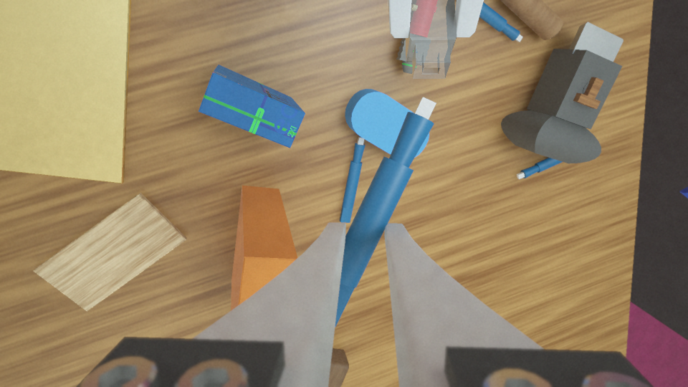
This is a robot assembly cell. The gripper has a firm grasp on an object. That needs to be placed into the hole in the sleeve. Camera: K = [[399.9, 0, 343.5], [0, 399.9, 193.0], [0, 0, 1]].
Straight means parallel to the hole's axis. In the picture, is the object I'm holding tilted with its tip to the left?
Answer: No

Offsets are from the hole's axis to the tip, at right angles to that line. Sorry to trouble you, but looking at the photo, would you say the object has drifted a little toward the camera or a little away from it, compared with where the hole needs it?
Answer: away

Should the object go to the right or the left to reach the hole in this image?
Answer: The right

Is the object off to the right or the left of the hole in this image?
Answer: The left

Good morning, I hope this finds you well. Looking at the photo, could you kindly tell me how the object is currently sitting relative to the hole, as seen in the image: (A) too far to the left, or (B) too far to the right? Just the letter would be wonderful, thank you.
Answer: A

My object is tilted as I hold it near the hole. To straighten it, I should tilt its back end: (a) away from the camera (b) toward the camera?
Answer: b

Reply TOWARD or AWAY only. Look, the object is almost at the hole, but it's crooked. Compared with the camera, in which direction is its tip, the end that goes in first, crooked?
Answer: TOWARD

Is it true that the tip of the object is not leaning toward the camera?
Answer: No
